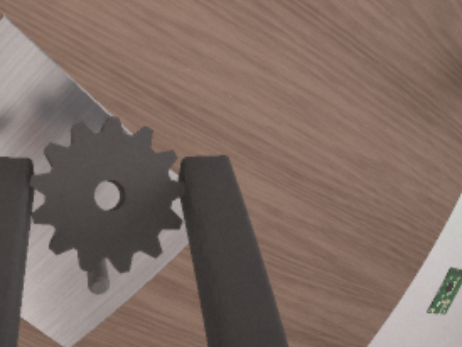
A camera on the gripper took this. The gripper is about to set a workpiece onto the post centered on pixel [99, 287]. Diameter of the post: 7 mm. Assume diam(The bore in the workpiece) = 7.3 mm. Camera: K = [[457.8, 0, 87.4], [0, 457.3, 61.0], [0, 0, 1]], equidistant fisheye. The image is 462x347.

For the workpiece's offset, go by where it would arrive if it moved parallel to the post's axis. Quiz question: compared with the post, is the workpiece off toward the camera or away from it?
Toward it
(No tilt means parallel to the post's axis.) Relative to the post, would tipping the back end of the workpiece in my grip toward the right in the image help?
No
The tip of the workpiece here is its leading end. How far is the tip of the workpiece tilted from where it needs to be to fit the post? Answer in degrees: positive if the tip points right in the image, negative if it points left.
-7°
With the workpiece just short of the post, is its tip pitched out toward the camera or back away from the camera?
Back away from the camera
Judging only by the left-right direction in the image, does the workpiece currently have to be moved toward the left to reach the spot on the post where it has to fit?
Yes
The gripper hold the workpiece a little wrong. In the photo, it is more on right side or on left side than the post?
Right side
